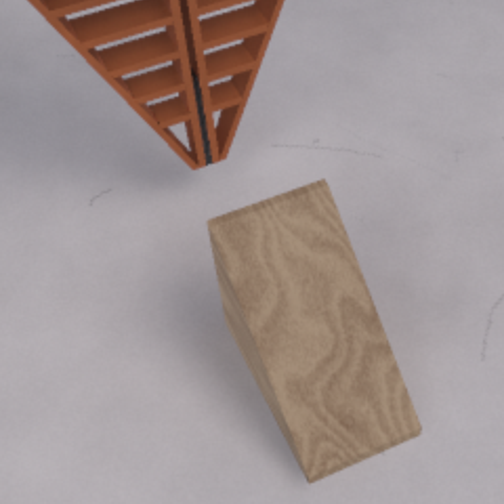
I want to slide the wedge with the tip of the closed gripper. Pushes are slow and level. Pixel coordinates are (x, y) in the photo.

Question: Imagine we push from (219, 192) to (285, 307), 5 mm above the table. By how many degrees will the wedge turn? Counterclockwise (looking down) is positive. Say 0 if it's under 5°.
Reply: 0
